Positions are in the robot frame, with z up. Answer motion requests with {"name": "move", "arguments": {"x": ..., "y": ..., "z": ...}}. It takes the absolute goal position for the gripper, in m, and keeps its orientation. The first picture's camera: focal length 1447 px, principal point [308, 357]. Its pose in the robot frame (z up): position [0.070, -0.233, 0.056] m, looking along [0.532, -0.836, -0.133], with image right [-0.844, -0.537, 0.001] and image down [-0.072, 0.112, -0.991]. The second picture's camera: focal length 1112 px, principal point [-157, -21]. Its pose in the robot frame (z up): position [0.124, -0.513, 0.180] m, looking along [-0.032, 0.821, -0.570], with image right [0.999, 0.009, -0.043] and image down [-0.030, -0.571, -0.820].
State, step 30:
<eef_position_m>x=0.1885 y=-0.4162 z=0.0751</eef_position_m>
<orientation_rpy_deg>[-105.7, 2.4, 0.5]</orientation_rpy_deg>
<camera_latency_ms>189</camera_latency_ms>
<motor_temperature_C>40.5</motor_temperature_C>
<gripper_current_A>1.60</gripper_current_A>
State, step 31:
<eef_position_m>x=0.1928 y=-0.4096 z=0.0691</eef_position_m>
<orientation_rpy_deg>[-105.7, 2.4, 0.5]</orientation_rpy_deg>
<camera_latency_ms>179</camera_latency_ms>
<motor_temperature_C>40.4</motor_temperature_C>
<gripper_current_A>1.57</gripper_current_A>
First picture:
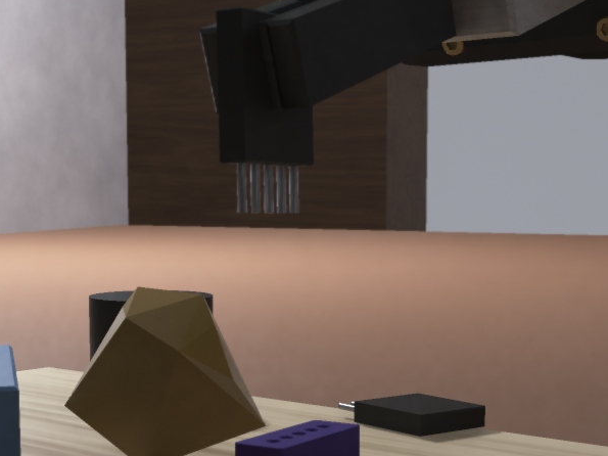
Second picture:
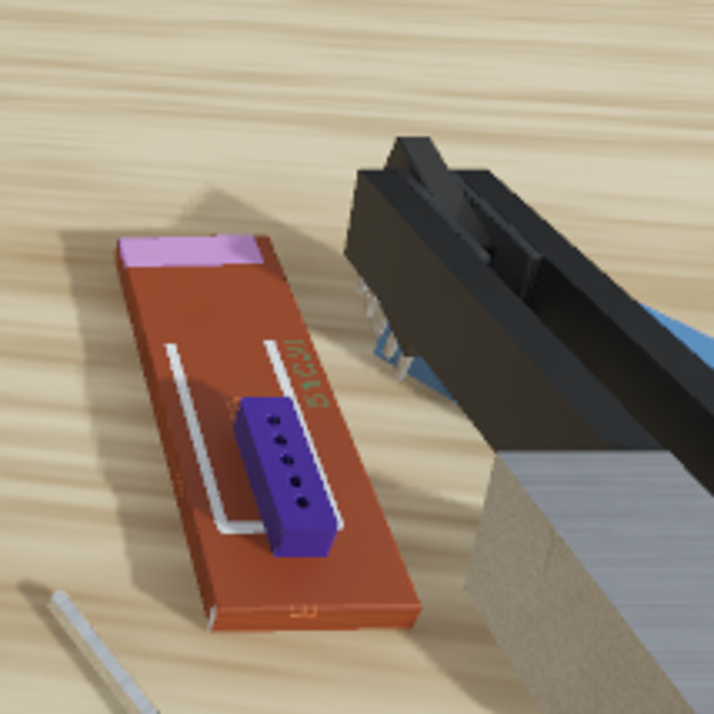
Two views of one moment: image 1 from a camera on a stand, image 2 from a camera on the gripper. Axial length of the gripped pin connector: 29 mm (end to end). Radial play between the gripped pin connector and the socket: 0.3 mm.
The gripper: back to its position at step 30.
{"name": "move", "arguments": {"x": 0.1885, "y": -0.4162, "z": 0.0751}}

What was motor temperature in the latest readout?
40.4 C
